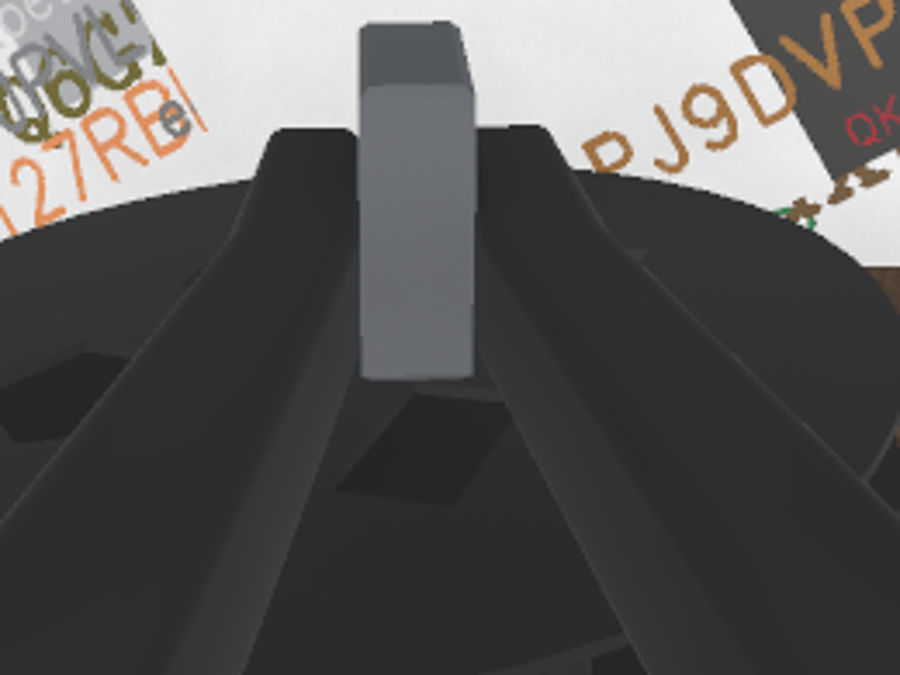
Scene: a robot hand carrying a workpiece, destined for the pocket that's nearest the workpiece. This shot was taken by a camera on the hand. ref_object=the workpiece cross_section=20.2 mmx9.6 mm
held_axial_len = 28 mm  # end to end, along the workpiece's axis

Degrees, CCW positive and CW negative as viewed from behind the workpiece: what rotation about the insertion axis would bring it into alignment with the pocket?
-24°

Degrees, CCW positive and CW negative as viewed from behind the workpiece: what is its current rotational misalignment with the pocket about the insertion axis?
24°

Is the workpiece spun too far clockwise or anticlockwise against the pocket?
anticlockwise

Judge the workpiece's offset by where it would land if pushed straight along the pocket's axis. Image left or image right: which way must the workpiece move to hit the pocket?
Image right

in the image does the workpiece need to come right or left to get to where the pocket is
right

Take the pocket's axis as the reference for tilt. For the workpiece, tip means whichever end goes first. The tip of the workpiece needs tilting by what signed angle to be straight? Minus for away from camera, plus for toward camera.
+4°

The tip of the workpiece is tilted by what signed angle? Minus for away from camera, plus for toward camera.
-4°

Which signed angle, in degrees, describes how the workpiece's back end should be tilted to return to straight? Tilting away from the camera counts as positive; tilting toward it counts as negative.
+4°

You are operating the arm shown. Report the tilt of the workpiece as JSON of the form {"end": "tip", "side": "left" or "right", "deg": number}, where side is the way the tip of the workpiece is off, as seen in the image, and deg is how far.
{"end": "tip", "side": "left", "deg": 5}

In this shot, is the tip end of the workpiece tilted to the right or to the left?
It's tilted to the left.

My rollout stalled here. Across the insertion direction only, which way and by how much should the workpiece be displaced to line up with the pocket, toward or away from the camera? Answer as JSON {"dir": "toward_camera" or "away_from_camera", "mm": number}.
{"dir": "away_from_camera", "mm": 9.2}

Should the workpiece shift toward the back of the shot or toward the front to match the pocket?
Toward the back

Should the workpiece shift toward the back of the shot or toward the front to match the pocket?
Toward the back
